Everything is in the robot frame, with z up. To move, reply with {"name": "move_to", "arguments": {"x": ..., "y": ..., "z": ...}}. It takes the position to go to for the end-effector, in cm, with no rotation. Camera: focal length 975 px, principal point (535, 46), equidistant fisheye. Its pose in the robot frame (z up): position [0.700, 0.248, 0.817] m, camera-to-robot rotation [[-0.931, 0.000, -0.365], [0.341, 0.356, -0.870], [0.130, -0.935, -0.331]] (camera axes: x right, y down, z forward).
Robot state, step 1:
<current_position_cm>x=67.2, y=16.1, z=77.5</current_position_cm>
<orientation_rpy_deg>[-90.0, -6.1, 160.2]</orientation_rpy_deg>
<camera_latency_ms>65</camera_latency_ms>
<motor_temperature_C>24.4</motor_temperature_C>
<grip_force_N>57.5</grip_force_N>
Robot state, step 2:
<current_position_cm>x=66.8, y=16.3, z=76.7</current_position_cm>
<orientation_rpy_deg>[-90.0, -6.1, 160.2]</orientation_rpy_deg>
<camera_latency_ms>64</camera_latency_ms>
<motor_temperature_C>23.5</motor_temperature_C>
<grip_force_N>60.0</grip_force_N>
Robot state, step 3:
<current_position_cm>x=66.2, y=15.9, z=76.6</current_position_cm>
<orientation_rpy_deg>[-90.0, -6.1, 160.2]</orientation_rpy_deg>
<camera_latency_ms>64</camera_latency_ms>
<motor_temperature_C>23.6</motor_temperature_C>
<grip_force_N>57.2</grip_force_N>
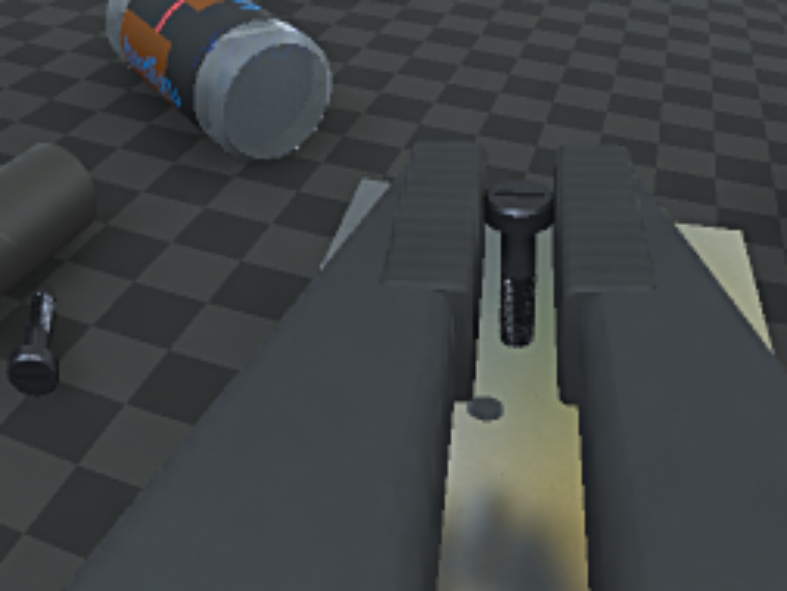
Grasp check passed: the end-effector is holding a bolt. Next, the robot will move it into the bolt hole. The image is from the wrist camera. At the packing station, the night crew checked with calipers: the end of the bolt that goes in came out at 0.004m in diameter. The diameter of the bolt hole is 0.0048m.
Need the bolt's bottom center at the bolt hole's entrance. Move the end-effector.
{"name": "move_to", "arguments": {"x": 66.3, "y": 15.6, "z": 75.3}}

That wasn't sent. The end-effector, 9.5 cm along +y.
{"name": "move_to", "arguments": {"x": 66.2, "y": 25.4, "z": 76.6}}

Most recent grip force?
57.2 N

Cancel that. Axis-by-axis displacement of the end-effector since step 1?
x=-1.0, y=-0.2, z=-0.9

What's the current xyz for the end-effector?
x=66.2, y=15.9, z=76.6
